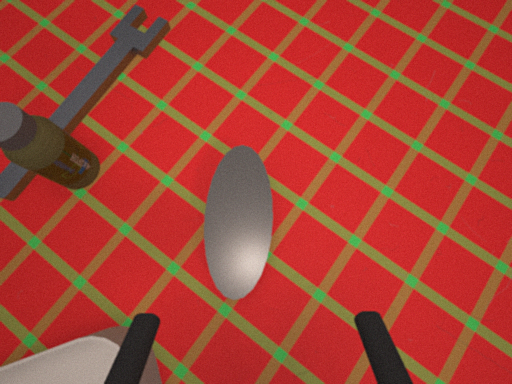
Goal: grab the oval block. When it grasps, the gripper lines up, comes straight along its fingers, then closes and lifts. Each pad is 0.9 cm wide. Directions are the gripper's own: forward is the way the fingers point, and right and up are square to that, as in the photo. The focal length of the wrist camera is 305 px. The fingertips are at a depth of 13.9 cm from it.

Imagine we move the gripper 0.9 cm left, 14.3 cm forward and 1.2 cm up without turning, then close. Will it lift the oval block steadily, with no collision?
Yes
